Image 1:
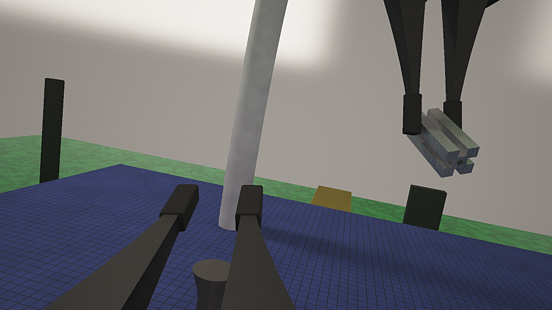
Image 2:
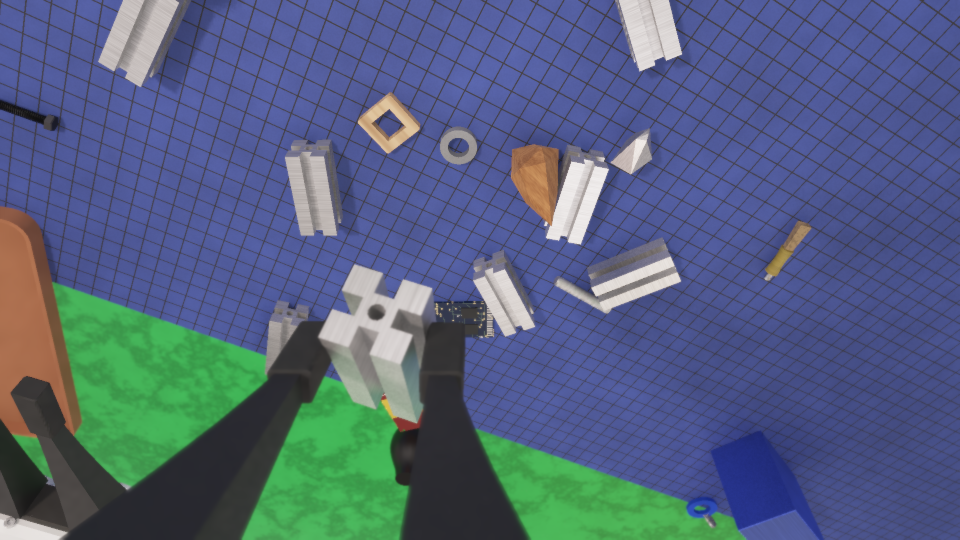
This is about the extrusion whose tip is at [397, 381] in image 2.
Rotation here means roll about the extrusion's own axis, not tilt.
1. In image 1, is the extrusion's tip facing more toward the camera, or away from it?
Toward

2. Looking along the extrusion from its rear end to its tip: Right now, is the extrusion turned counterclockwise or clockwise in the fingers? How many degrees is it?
Clockwise, 18 degrees
